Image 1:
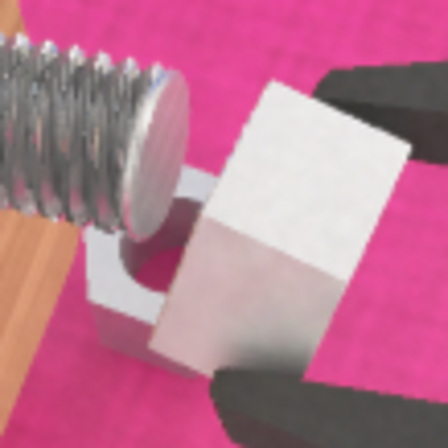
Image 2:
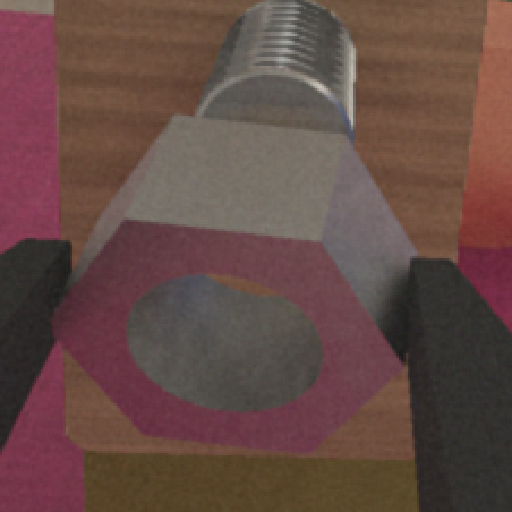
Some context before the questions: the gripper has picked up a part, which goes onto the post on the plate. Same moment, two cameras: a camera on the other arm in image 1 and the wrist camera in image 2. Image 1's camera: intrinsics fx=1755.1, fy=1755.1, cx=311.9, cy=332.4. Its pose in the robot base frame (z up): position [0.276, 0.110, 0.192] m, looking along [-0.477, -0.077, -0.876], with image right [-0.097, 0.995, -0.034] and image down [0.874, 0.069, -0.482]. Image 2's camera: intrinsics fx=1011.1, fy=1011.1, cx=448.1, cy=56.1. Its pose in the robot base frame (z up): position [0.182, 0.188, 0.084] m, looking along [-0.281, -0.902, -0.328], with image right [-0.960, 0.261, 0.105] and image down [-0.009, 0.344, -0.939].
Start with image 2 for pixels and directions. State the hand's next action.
Tilt the part's rear end 5 degrees right and 14 degrees to the near side, pivoting on its leading end. Shift the part 0.9 cm to the near side. Then guide it straight on.
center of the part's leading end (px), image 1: (214, 214)
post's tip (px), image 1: (163, 156)
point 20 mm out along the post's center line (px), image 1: (338, 195)
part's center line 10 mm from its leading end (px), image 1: (294, 252)
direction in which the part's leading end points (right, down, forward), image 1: [-0.91, -0.42, 0.00]
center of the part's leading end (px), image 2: (259, 233)
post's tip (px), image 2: (272, 146)
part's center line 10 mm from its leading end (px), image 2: (240, 296)
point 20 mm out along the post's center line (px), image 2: (256, 230)
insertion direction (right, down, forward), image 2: [-0.08, -0.34, 0.94]
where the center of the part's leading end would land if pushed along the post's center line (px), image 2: (264, 210)
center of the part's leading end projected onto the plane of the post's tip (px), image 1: (170, 204)

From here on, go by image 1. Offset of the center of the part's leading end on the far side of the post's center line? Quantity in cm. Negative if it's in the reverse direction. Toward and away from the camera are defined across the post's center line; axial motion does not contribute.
0.7

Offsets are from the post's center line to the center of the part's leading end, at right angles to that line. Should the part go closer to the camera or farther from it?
Closer
